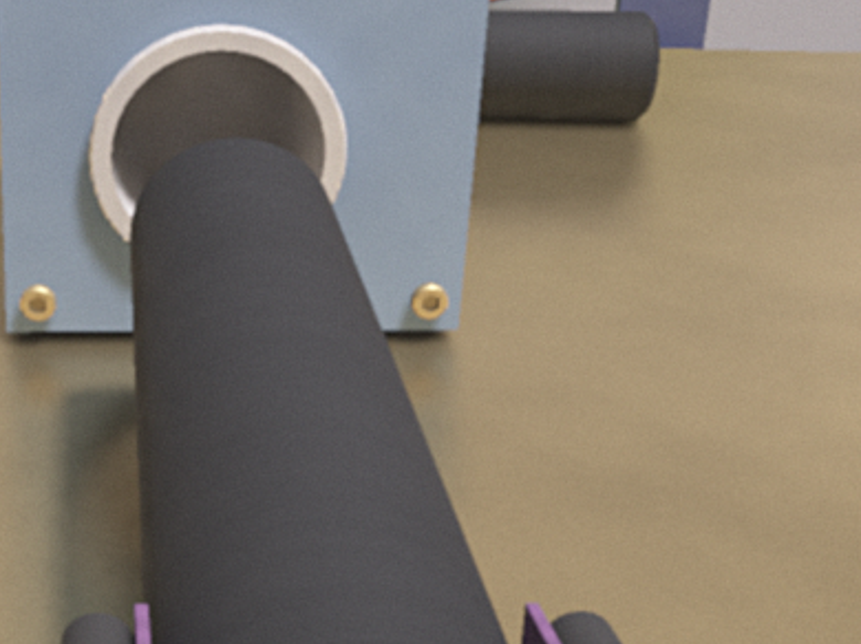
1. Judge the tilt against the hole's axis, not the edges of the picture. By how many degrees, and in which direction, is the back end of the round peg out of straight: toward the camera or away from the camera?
4°, away from the camera
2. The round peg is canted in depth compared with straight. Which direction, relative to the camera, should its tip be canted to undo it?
Away from the camera
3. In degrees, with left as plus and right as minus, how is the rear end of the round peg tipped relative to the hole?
+2°
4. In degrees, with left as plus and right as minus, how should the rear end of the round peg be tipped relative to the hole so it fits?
-2°
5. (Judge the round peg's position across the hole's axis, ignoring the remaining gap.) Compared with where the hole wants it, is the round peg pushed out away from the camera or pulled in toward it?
Pushed out
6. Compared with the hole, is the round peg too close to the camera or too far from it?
Too far
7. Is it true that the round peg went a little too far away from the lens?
Yes
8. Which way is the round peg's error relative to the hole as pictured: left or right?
Left
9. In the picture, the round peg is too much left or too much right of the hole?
Too much left
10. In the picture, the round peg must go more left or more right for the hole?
More right
